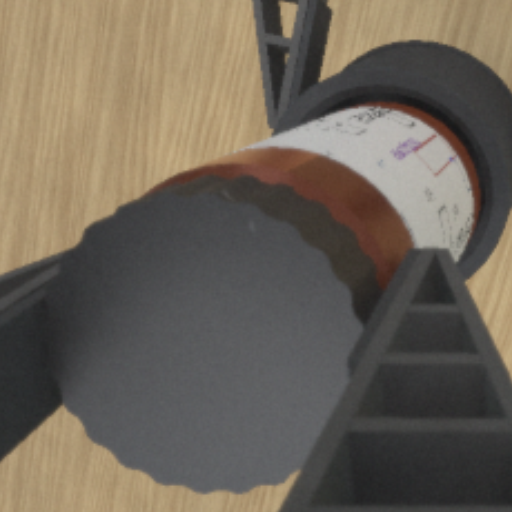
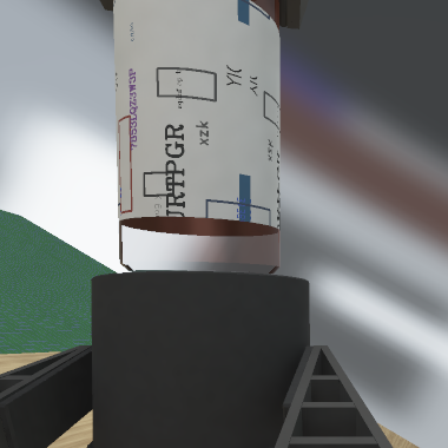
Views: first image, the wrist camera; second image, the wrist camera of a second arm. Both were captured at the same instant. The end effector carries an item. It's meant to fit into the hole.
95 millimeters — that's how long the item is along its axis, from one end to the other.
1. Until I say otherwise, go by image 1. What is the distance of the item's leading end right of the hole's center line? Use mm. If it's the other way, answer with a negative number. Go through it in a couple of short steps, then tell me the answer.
Leading end at (388, 193), hole at (386, 190)
Gap along the axis ≈ 2.4 mm
Pushed straight in, it lands at (391, 191)
Its miss has a component of 4.6 px right
Scale that way ≈ 4.38 px/mm
Offset = 4.6 / 4.38 = 1.1 mm
Answer: 1.1

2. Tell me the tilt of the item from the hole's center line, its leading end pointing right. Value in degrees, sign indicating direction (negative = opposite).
1

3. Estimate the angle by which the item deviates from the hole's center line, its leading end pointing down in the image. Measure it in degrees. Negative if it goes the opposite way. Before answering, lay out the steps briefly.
Leading end at (388, 193)
50 mm back along its center line: (319, 252)
If it were straight, that would be at (324, 271)
The difference has a component of 18.4 px up in the image
At about 5.47 px/mm, that's 18.4 / 5.47 = 3.4 mm
Its rear end leans asin(3.4 / 50) = 4° that way, so its leading end points down in the image
Answer: 4
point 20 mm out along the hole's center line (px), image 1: (364, 216)
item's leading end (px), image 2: (204, 272)
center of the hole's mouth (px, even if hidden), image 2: (208, 281)
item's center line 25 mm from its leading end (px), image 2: (203, 182)
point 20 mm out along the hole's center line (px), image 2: (207, 210)
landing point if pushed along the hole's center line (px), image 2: (204, 281)

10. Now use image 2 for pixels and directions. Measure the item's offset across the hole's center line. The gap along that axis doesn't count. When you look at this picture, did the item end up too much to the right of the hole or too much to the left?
left

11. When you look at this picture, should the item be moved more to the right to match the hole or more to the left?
right
